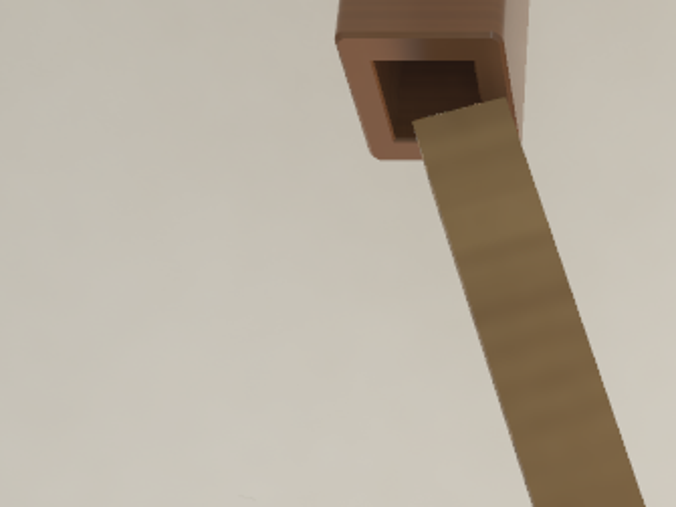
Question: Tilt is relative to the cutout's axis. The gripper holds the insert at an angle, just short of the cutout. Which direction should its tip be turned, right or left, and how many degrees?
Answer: Right, 19 degrees
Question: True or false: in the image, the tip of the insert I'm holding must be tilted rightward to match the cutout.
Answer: True
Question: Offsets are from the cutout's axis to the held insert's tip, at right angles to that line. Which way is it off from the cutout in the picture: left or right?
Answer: Right
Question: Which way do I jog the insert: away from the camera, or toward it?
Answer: toward
